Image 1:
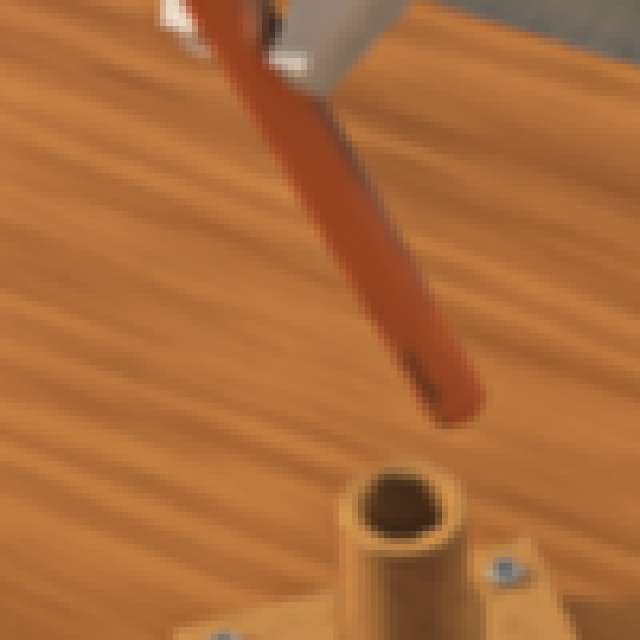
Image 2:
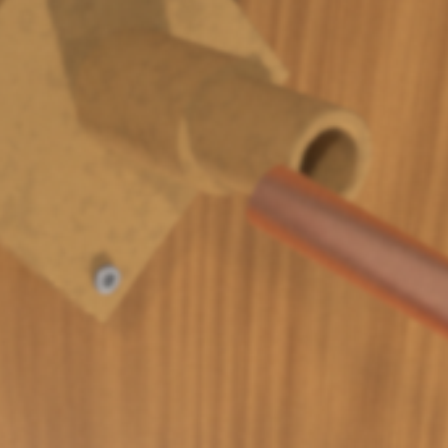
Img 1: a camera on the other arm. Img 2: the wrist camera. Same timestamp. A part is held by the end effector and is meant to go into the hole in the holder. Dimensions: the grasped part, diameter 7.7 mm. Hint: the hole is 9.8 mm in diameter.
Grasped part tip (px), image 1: (454, 400)
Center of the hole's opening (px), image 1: (404, 505)
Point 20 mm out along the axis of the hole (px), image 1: (399, 383)
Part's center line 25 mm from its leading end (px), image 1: (379, 269)
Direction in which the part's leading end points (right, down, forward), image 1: [0.31, 0.57, 0.76]
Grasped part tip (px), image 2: (268, 195)
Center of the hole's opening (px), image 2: (331, 165)
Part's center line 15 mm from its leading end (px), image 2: (372, 254)
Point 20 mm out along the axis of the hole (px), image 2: (447, 211)
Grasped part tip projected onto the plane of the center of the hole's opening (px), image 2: (245, 185)
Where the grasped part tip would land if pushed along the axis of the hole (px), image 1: (455, 426)

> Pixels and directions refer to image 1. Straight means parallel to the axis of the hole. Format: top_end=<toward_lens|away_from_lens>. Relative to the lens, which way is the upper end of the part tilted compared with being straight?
top_end=toward_lens

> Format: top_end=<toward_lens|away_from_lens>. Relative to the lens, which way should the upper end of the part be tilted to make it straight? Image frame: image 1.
top_end=away_from_lens

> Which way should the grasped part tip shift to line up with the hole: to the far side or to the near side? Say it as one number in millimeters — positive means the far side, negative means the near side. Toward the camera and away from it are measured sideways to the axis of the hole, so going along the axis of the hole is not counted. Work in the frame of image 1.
-11.9

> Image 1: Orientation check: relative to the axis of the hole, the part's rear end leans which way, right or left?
Left

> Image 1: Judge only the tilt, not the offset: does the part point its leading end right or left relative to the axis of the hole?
Right

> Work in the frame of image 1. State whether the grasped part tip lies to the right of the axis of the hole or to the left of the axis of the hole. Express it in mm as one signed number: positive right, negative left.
+6.1

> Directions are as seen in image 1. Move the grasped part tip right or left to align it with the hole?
Left
